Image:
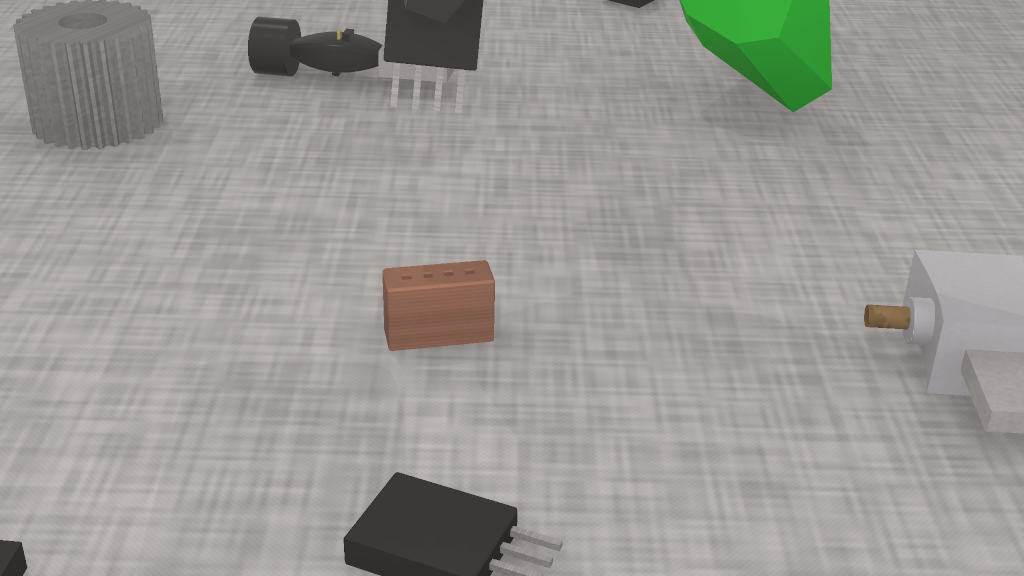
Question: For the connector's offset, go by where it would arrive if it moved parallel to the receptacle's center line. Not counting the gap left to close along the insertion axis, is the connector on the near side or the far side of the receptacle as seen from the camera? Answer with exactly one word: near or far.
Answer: far
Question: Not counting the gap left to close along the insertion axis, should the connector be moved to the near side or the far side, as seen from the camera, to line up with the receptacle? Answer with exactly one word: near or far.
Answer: near
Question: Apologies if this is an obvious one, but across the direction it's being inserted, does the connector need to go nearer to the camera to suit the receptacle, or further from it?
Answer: nearer
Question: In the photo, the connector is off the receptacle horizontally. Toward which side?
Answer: The left side
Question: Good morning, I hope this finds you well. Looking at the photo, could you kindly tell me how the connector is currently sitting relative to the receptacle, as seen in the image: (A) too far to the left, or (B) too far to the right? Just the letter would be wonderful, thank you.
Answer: A
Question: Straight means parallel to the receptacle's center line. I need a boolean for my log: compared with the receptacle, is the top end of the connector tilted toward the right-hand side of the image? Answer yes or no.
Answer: yes
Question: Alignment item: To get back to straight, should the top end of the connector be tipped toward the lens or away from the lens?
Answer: The top end should be tipped 20° toward the lens.
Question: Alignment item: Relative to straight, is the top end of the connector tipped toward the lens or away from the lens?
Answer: The top end is tipped 20° away from the lens.
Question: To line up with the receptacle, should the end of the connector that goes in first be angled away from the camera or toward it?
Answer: away
